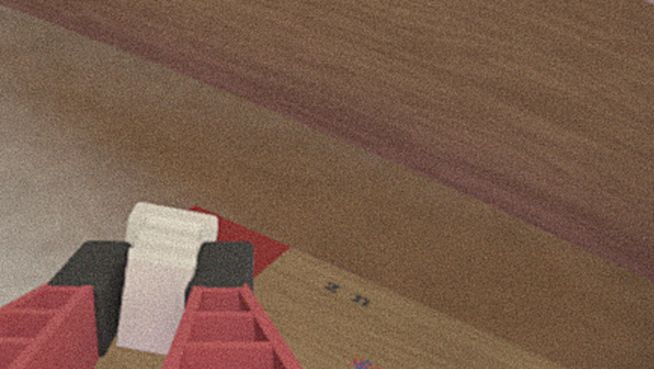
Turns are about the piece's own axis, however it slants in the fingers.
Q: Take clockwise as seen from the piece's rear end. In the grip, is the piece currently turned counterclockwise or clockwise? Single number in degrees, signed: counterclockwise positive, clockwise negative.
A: -12
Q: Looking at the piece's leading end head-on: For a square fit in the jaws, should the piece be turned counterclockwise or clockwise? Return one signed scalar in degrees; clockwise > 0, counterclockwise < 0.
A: 12
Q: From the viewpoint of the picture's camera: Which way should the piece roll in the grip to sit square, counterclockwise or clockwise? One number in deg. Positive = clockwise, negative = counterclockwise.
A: -12
